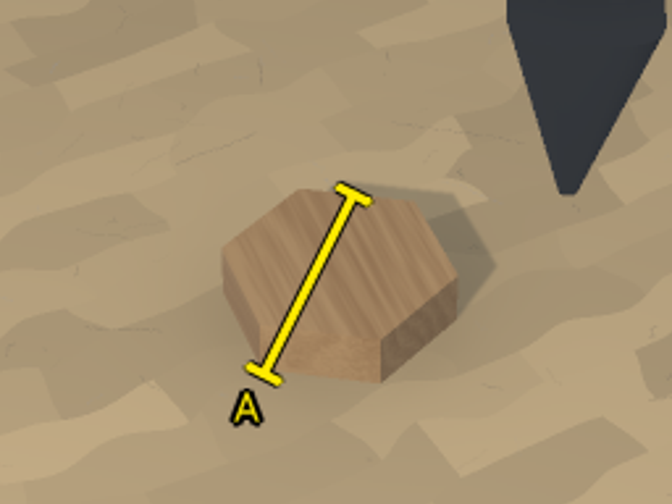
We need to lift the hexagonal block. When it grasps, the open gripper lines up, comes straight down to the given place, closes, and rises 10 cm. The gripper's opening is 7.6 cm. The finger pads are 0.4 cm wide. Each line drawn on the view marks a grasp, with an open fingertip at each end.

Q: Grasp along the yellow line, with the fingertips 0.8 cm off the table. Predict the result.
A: It's held firmly, and lifts cleanly.
